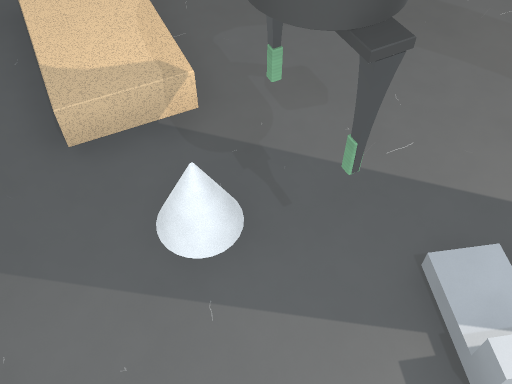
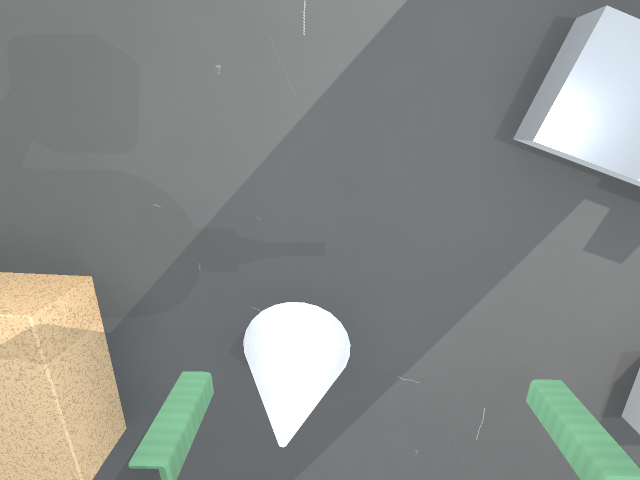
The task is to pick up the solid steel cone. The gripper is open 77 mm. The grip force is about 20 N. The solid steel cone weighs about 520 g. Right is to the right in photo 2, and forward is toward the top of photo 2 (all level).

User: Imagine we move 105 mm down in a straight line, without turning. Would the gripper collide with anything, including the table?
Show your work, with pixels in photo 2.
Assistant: Path of the gripper's tip: [368, 386] to [347, 240]
Height above the table: 95 mm to -10 mm
After 96 mm, a finger hits the table at [436, 251].
Answer: Yes
